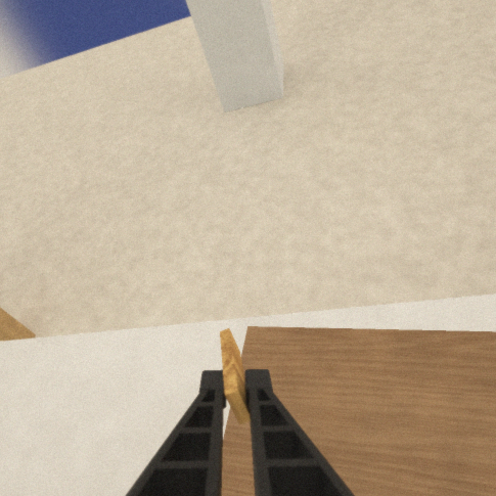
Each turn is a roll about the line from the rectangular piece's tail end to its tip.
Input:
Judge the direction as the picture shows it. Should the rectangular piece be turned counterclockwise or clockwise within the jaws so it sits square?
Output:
clockwise
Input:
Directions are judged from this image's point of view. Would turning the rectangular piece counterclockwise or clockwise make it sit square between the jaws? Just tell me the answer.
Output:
clockwise
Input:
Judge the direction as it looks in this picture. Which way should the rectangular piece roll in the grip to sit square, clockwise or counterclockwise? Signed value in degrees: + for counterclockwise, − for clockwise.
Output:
-21
